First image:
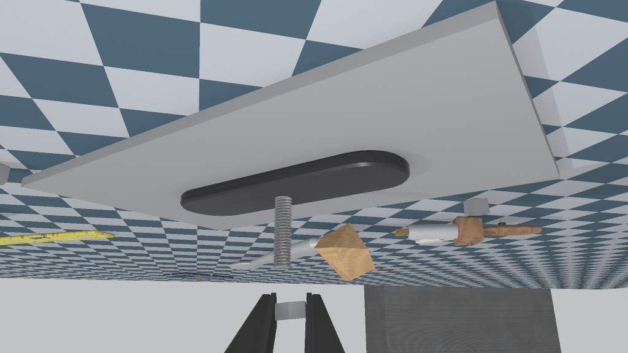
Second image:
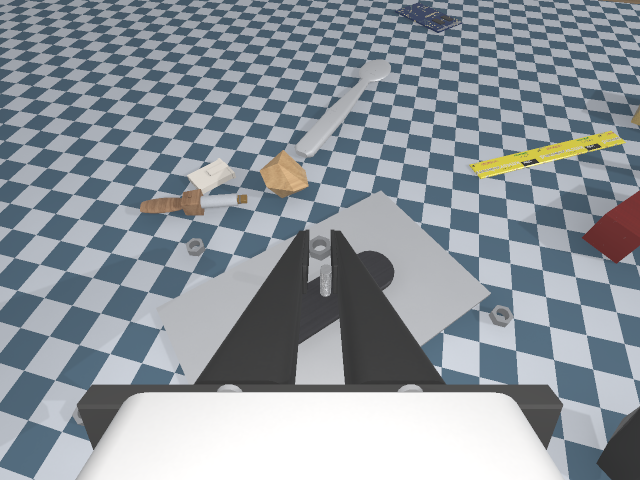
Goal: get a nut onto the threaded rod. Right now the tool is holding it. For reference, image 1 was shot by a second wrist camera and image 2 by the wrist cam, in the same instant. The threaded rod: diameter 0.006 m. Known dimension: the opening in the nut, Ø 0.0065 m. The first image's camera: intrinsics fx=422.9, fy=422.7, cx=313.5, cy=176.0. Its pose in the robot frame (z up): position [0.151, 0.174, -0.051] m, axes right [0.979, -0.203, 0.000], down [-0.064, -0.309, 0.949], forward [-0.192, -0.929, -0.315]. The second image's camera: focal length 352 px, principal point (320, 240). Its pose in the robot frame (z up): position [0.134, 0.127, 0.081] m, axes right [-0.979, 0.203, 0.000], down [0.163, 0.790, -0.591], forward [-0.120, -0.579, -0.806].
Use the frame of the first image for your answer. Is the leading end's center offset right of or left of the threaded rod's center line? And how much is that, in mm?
3.0 mm right

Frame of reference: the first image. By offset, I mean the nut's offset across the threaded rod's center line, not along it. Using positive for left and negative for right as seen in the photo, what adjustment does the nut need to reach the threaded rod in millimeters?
+3.0 mm

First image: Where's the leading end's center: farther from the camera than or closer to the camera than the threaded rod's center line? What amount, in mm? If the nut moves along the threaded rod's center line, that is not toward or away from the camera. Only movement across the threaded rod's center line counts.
3.2 mm farther

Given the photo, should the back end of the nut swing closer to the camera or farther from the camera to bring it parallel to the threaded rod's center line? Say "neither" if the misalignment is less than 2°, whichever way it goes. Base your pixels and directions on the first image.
neither

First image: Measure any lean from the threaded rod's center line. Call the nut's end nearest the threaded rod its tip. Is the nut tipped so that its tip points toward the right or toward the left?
Its tip points toward the left.
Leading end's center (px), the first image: (290, 302)
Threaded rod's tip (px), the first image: (281, 268)
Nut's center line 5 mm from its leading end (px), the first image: (291, 318)
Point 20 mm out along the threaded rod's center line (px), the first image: (280, 334)
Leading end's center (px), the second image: (320, 251)
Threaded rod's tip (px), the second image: (326, 269)
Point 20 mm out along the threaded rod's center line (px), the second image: (326, 245)
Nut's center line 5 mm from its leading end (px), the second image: (319, 245)
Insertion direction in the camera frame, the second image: [0.00, 0.59, 0.81]
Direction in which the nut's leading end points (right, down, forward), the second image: [0.09, 0.59, 0.81]
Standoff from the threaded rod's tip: 10.5 mm
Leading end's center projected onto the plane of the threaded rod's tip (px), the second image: (320, 263)
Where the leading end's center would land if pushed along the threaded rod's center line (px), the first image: (291, 269)
